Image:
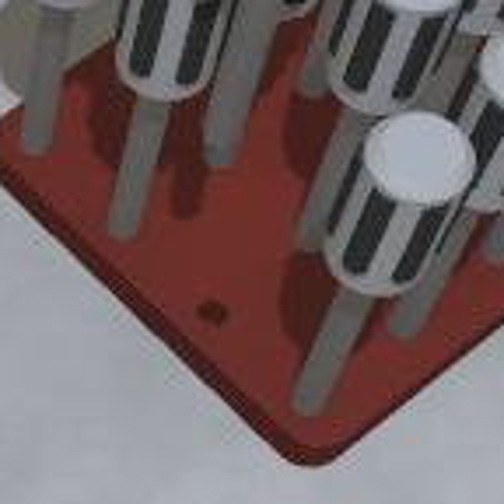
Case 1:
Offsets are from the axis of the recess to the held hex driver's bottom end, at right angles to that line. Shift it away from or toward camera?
Toward
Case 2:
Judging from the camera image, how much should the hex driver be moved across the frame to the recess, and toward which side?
12.8 mm toward the right
